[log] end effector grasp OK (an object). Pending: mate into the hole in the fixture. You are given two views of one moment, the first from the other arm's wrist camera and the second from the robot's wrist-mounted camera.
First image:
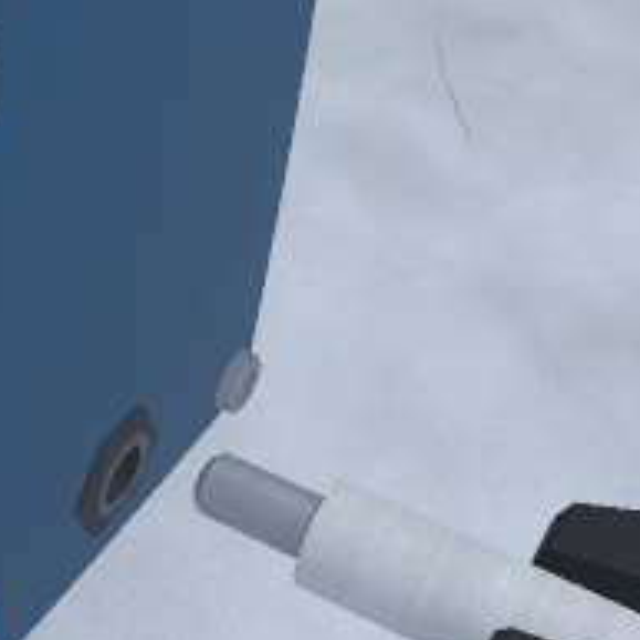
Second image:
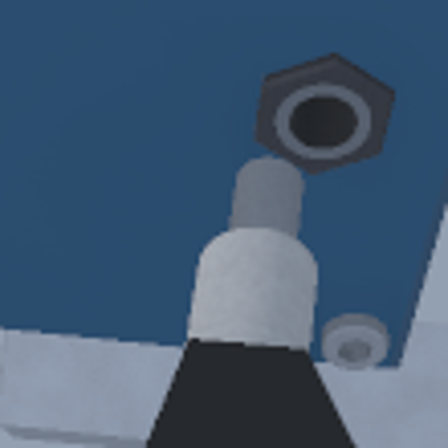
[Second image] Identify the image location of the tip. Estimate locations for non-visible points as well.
(270, 176)
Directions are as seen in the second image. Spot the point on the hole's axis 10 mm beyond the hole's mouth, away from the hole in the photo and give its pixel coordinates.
(322, 203)
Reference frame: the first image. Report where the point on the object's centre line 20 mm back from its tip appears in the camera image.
(418, 578)
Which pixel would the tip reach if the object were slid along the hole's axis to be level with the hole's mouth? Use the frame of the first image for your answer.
(129, 439)
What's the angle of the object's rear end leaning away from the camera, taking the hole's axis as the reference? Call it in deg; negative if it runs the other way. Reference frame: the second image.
0
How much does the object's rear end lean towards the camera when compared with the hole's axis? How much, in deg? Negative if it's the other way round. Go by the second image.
0
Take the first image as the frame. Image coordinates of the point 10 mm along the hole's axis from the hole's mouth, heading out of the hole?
(222, 526)
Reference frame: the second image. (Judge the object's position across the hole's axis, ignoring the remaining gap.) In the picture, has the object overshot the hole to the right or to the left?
It has overshot to the left.
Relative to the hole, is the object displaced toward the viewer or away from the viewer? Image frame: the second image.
Toward the viewer
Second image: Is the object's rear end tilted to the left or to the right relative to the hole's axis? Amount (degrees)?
left, 4°
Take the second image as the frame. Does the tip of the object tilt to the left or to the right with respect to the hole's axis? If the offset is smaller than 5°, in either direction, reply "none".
none
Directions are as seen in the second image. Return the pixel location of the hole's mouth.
(323, 122)
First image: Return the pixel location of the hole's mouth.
(123, 474)
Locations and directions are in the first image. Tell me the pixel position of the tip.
(204, 478)
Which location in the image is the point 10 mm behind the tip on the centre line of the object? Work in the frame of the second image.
(259, 262)
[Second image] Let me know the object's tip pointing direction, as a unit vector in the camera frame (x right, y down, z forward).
[0.12, -0.79, 0.60]
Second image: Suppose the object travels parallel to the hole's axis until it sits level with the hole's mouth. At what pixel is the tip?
(273, 116)
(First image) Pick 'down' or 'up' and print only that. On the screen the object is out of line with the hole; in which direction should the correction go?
down
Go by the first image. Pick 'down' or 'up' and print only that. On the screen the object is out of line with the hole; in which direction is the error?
up
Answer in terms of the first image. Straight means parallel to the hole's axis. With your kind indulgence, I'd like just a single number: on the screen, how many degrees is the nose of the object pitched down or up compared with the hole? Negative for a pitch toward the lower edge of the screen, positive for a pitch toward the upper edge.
-2°
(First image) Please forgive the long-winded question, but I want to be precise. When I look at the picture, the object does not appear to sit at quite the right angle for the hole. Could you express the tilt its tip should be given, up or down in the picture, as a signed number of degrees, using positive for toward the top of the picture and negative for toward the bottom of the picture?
+2°
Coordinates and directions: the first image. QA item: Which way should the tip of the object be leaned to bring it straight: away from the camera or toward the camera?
The tip should be leaned 3° toward the camera.
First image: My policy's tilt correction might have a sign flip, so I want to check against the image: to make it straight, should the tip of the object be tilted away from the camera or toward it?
The tip should be tilted toward the camera.
